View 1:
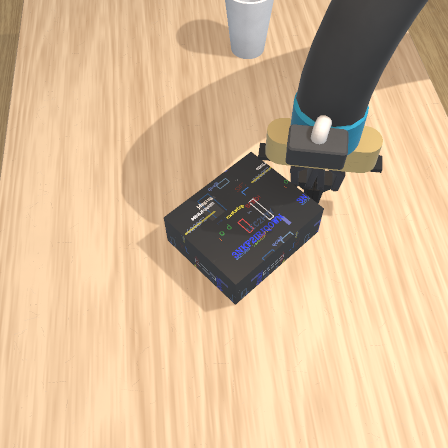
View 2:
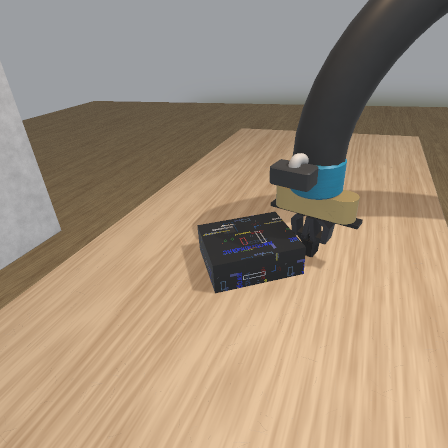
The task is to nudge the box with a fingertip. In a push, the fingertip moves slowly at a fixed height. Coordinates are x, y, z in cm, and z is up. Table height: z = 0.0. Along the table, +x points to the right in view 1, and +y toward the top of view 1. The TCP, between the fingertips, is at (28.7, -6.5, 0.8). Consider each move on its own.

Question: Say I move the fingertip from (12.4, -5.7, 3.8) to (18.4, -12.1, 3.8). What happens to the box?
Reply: It slides, and turns counterclockwise by about 20° (seen from above).

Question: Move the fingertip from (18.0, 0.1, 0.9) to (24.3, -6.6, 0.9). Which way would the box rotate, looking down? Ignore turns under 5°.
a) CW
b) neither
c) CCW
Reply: a

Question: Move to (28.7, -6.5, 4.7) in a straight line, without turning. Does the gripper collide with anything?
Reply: No

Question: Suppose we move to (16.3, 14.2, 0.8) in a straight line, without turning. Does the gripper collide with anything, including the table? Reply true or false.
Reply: false

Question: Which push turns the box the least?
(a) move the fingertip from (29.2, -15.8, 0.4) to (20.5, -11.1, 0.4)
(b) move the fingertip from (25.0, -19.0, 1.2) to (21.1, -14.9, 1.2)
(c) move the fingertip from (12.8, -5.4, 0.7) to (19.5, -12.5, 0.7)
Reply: (a)

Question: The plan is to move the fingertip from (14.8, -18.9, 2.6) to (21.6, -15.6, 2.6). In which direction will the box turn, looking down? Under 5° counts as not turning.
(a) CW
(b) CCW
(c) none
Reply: b

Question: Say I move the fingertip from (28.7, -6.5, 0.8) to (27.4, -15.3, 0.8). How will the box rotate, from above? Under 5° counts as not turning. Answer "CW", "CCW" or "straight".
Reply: CW

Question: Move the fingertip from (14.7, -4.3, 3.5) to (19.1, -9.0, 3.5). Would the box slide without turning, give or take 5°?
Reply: Yes

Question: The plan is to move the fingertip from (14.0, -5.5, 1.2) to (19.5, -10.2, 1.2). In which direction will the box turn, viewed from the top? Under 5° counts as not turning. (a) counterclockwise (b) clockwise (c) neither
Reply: c
